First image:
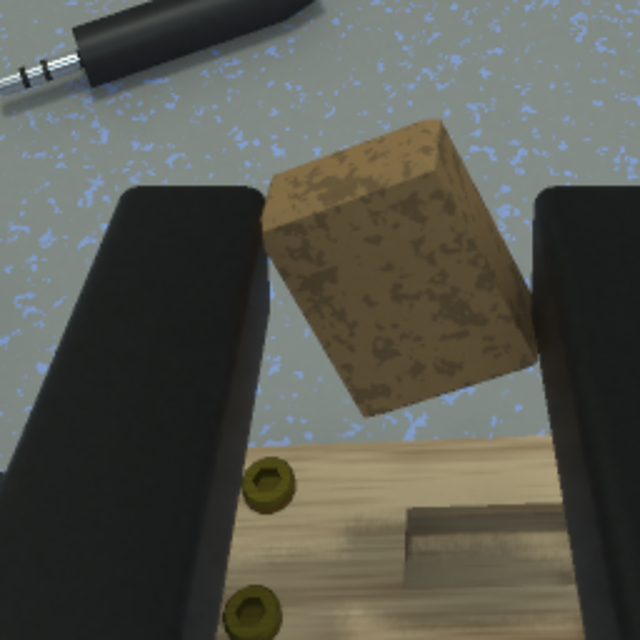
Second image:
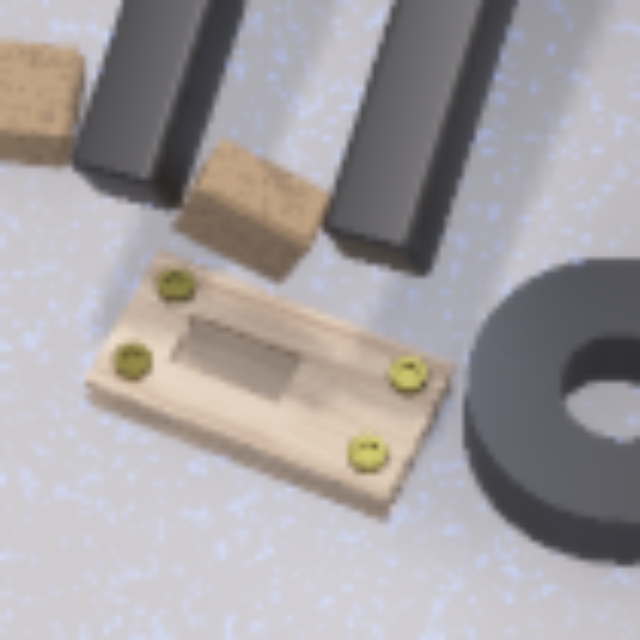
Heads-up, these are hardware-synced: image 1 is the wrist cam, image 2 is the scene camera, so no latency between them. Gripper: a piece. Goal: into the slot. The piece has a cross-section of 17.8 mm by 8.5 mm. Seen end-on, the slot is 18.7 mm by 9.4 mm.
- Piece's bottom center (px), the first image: (455, 367)
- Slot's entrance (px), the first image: (489, 545)
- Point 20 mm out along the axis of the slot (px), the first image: (470, 440)
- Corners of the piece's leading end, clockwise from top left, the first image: (384, 368), (531, 320), (531, 366), (378, 415)
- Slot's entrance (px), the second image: (235, 358)
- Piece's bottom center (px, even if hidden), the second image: (236, 233)
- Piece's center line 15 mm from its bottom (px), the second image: (255, 207)
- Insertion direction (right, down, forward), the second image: [0.00, 0.52, 0.85]
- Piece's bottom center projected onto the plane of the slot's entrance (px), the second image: (237, 357)
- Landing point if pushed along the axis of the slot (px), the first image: (487, 547)
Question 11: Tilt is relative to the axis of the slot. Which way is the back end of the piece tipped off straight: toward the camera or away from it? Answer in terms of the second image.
The back end is tipped toward the camera.
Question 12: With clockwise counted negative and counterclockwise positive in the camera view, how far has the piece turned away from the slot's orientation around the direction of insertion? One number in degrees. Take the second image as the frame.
+2°
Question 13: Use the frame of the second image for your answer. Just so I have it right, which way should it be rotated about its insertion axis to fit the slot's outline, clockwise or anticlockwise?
Clockwise
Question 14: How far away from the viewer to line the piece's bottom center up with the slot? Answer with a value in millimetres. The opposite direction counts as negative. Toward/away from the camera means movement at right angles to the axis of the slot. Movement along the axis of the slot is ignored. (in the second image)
0
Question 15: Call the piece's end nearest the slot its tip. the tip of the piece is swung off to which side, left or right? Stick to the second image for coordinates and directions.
left
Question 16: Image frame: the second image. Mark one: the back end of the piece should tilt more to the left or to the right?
left
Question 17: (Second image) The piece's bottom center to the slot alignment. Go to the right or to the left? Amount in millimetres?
0 mm
